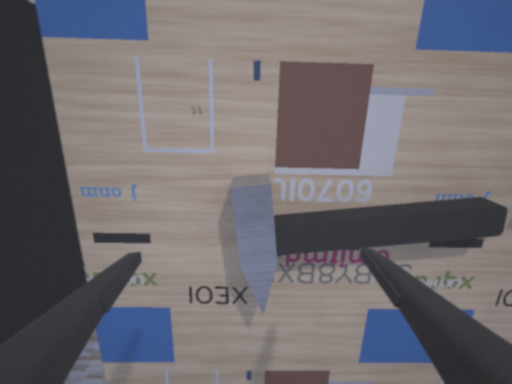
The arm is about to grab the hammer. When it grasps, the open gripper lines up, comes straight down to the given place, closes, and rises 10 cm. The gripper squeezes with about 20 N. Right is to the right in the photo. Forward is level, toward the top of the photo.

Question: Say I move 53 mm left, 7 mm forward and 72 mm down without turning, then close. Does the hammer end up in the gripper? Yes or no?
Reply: No

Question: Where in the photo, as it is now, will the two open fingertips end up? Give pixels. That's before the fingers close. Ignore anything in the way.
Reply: (101, 193) and (248, 191)

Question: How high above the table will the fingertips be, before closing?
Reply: 11 mm
